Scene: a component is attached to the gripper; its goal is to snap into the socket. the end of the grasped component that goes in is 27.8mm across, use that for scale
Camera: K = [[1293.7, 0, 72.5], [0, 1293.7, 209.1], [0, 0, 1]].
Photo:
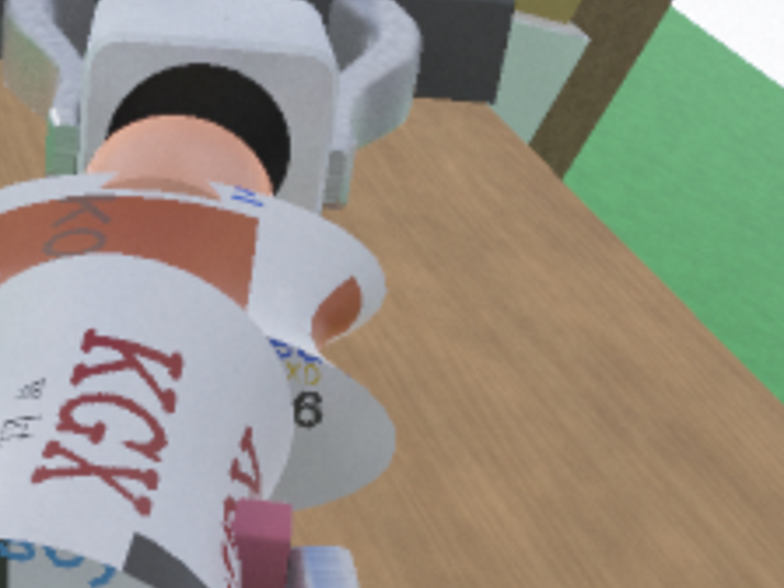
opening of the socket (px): (197, 151)
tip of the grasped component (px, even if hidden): (181, 189)
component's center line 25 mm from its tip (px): (159, 263)
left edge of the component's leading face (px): (110, 187)
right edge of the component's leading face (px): (253, 191)
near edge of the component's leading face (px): (180, 121)
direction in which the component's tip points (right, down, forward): [0.19, -0.40, 0.90]
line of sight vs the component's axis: 24 degrees
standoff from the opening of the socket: 12.8 mm
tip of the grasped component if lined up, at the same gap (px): (198, 184)
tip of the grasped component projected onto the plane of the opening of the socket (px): (181, 156)
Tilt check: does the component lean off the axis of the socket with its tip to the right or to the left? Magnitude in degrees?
6 degrees right
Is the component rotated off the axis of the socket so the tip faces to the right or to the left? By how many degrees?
6 degrees right
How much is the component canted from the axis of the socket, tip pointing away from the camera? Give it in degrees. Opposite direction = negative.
1
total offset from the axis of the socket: 2.6 mm
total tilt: 6 degrees
